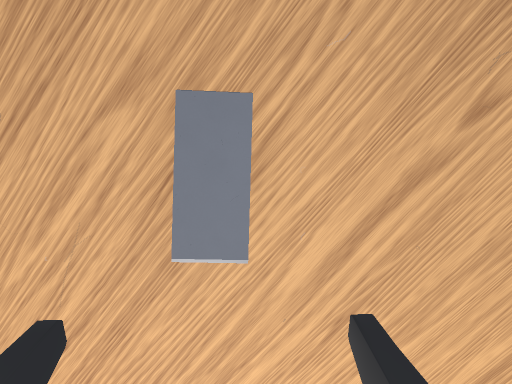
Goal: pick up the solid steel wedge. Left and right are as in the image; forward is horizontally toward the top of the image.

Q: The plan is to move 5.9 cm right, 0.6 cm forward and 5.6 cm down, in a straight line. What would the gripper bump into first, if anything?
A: Nothing

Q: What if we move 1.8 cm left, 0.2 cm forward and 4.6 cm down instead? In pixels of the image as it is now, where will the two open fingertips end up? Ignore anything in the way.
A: [69, 249] and [276, 246]

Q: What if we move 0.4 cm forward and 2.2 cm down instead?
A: [91, 277] and [332, 273]

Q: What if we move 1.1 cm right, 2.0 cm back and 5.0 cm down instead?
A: [150, 287] and [339, 284]

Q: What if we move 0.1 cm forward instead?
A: [64, 328] and [349, 323]

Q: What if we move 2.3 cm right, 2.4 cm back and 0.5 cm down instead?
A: [156, 375] and [406, 369]

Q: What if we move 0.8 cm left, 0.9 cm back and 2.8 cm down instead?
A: [80, 298] and [304, 294]

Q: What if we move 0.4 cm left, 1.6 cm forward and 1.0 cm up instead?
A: [19, 310] and [351, 304]
